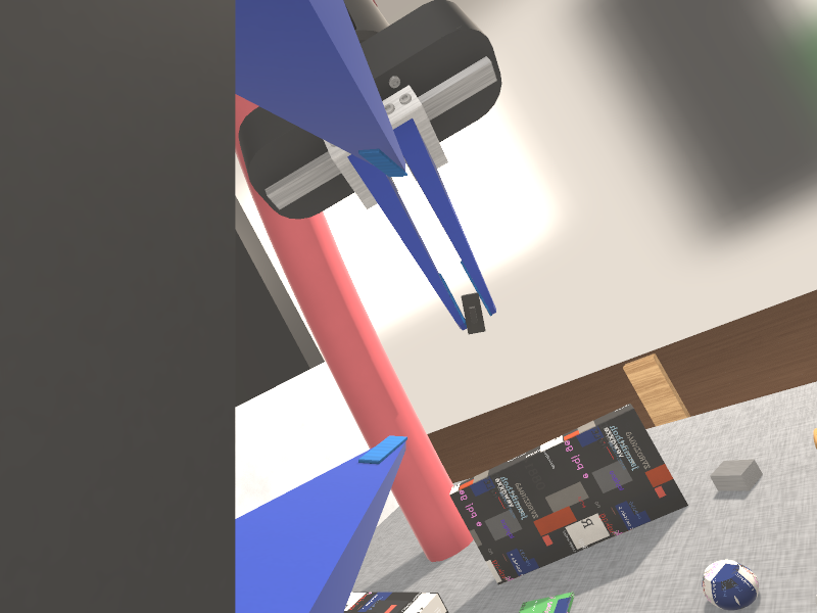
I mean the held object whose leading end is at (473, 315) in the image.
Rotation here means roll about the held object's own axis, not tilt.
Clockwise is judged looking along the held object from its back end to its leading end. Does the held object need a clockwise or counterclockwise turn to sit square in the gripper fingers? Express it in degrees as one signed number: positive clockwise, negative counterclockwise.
+18
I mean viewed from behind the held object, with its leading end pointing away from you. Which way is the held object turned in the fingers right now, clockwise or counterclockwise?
Counterclockwise
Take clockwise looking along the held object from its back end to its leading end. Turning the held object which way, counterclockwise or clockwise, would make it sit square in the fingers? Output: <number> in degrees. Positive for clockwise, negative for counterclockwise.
+18
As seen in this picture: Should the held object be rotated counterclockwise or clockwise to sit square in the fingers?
Counterclockwise
